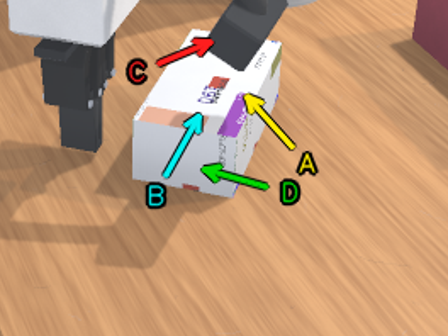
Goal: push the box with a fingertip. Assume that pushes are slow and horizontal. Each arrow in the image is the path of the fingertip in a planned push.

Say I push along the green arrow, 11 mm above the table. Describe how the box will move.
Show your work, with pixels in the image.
The push goes from (265, 186) to (204, 169).
In the image, it goes mostly left.
The center of mass is at (210, 107). Projected to the push's height, it's at (210, 121).
The push's line passes below the center of mass.
Pushing left, below the center of mass, turns it clockwise.
Answer: It slides, and turns clockwise by about 20° (seen from above).
